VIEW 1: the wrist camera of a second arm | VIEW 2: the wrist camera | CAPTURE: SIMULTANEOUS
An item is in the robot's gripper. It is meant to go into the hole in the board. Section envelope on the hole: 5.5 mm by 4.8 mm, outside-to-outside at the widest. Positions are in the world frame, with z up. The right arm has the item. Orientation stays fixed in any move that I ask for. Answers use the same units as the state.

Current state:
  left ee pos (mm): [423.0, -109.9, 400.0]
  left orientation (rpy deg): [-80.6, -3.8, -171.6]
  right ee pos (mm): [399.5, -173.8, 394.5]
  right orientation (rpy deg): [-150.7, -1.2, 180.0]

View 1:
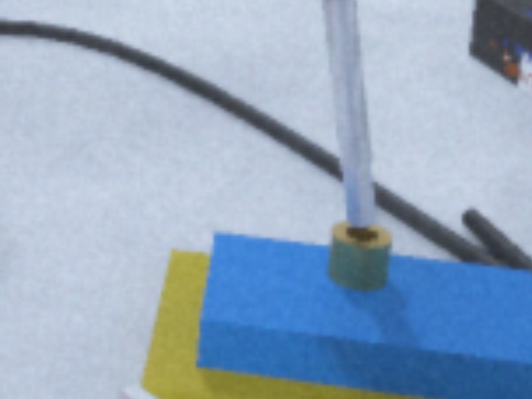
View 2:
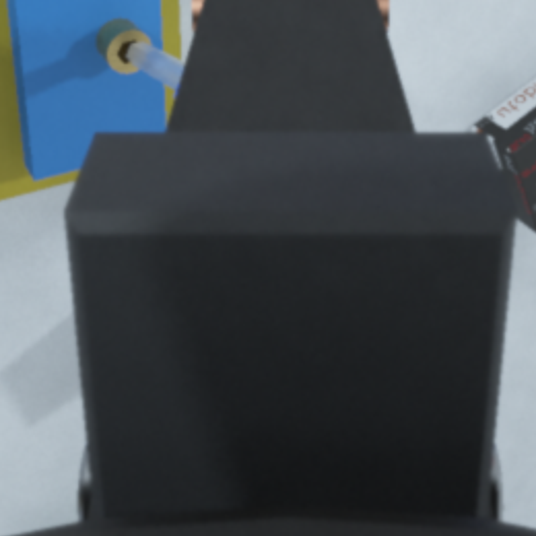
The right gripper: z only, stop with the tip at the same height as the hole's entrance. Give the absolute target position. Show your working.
Now at [399.5, -173.8, 394.5]
Move by [0.0, 0.0, -1.4]
x: 399.5 + 0.0 = 399.5
y: -173.8 + 0.0 = -173.8
z: 394.5 - 1.4 = 393.1
Answer: [399.5, -173.8, 393.1]
